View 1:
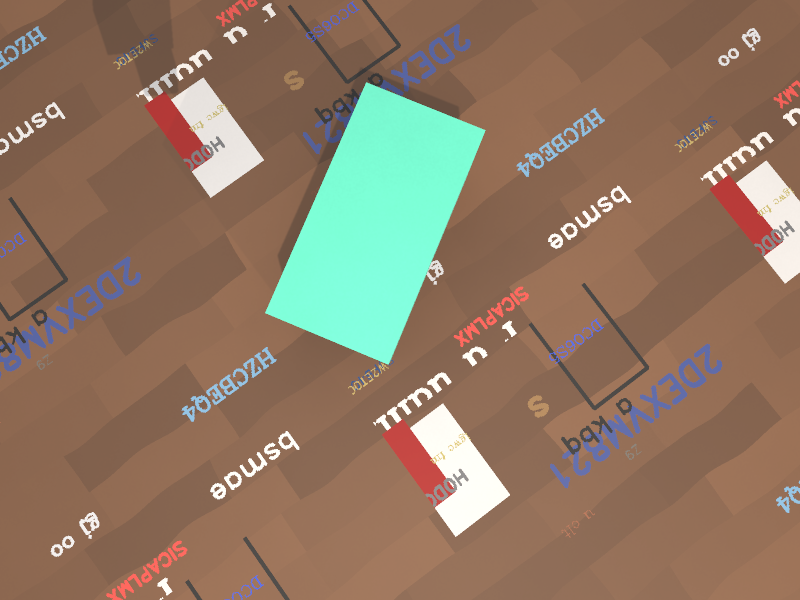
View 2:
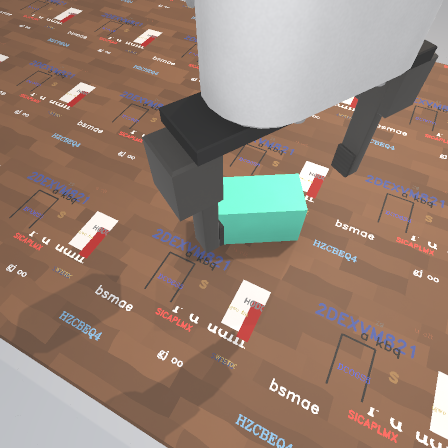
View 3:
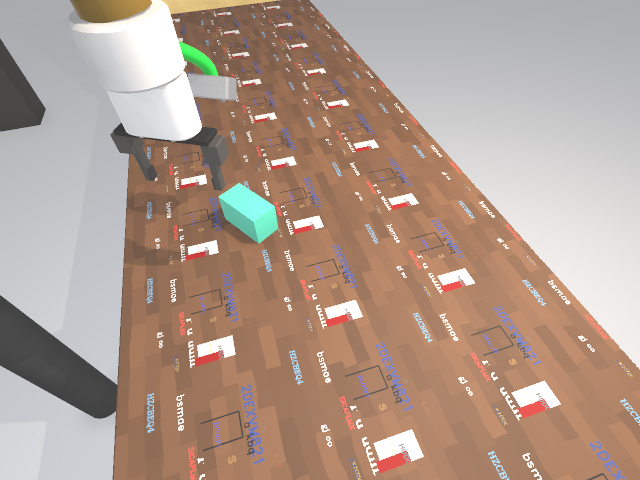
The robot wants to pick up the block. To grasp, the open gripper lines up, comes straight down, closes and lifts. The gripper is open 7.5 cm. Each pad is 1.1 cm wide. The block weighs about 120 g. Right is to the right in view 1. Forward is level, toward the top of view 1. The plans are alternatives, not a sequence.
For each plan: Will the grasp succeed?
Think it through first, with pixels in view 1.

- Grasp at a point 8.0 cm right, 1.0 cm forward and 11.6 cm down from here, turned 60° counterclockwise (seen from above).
Open fingertips: (332, 98) and (520, 179)
Their height above the table: 0.8 cm
Way in: clear.
The fingers overlap it by 3.7 cm from their tips.
Width at the pads: 3.5 cm
Once gripped, the pads press on it about 10° from head-on.
Weight: about 120 g
Center of mass: (379, 235), 3.7 cm horizontally from the middle of where it's gripped
The pads can hold that.
Answer: Yes

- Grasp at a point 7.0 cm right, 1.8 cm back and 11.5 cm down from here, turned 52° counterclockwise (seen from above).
Open fingertips: (309, 160) and (486, 269)
Their height above the table: 0.9 cm
Way in: clear.
The fingers overlap it by 3.6 cm from their tips.
Width at the pads: 3.9 cm
Once gripped, the pads press on it about 10° from head-on.
Weight: about 120 g
Center of mass: (379, 235), 1.2 cm horizontally from the middle of where it's gripped
The pads can hold that.
Answer: Yes
